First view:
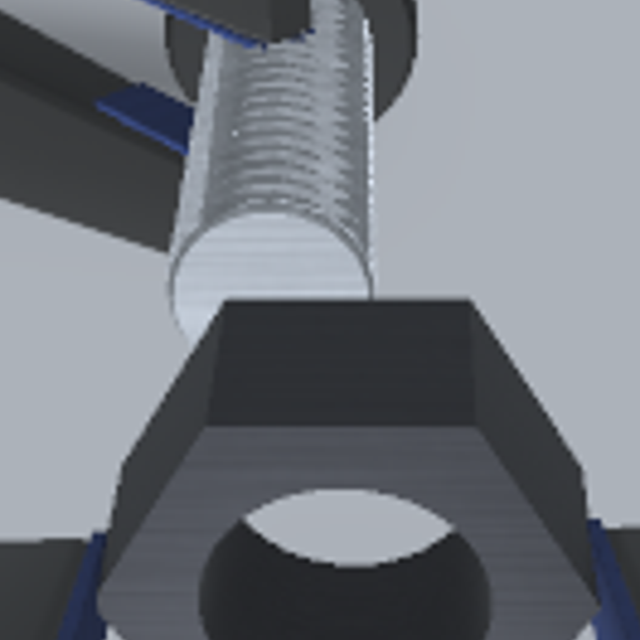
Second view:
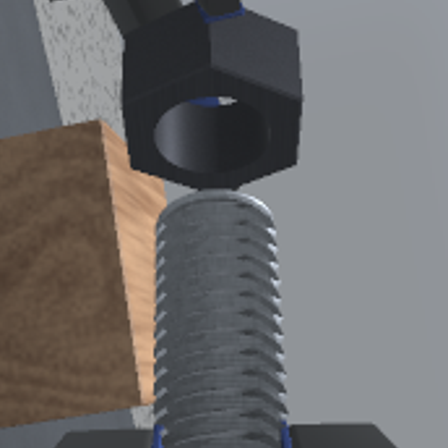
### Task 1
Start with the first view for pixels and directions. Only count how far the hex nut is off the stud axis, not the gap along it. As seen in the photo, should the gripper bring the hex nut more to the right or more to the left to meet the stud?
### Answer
It should bring it more to the left.
